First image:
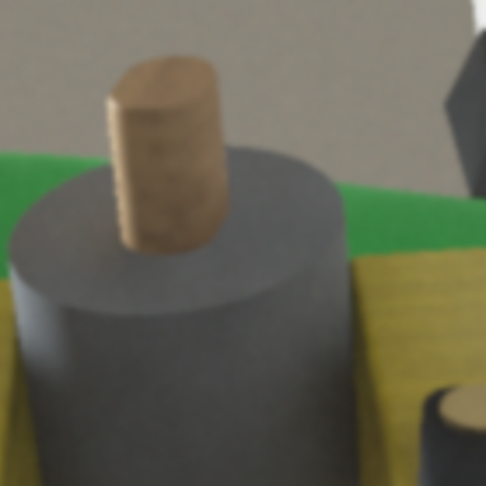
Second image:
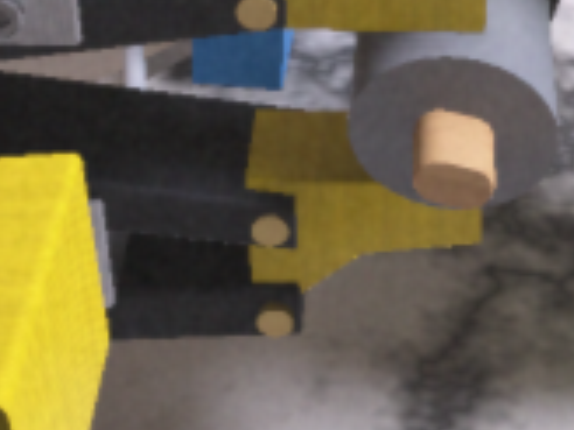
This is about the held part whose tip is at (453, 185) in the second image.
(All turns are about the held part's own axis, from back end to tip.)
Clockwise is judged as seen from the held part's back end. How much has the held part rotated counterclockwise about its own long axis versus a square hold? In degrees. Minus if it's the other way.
16

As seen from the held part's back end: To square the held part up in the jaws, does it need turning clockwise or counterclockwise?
Clockwise

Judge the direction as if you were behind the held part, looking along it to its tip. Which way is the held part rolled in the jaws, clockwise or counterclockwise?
Counterclockwise

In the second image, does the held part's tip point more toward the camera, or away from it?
Toward
